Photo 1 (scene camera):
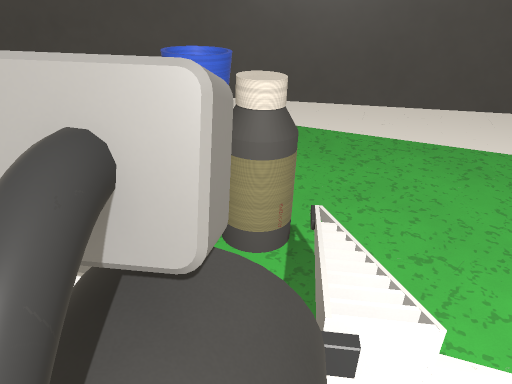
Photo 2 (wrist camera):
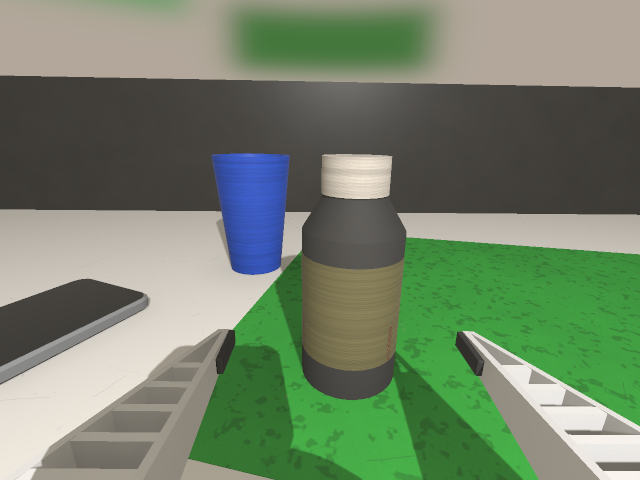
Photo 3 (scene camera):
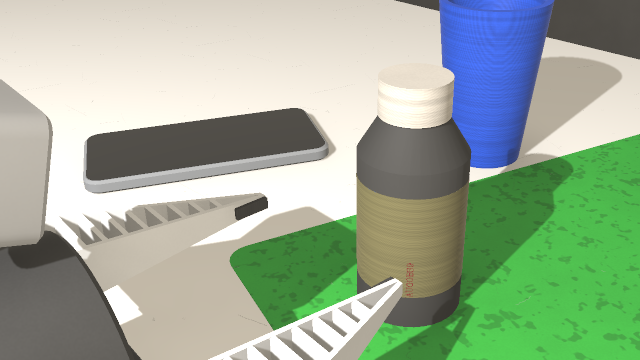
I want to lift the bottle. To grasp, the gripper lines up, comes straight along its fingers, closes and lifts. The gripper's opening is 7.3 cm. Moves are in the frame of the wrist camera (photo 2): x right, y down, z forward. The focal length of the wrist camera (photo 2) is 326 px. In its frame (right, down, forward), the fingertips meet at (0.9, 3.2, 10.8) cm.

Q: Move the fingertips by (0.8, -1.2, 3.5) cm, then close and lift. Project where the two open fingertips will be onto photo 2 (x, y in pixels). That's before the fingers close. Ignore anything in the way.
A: (274, 285) and (440, 286)

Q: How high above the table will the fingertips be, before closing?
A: 4.5 cm

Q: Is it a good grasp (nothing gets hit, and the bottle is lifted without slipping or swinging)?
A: Yes

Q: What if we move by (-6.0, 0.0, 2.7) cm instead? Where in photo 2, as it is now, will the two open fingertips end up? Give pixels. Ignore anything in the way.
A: (106, 316) and (283, 318)

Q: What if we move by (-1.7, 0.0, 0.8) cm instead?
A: (194, 329) and (399, 331)

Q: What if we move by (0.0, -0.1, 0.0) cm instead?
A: (235, 332) and (455, 334)

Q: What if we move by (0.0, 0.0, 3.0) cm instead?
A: (253, 315) and (426, 316)
